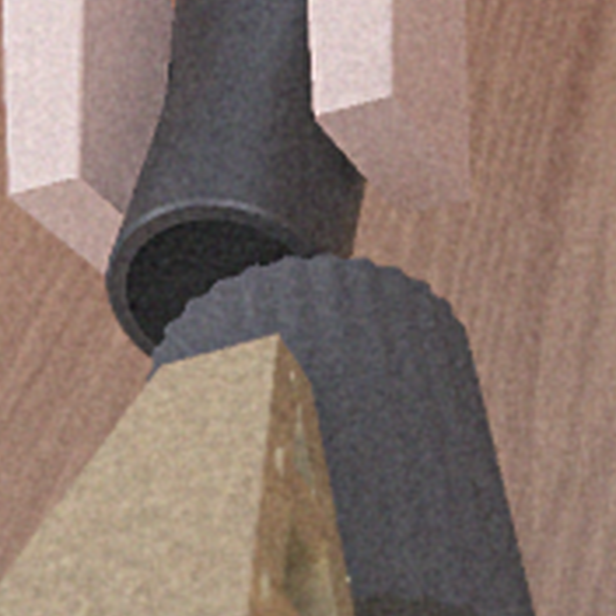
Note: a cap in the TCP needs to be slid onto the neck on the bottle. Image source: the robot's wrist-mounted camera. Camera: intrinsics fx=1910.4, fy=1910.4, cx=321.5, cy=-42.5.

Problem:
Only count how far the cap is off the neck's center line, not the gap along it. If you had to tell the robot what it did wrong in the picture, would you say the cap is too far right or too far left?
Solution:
I'd say it's too far right.

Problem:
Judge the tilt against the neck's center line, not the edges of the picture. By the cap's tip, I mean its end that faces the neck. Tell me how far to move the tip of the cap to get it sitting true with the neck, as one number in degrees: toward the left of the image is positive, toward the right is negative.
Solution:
-14°

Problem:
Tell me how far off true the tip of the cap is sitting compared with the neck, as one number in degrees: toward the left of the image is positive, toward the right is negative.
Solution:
14°
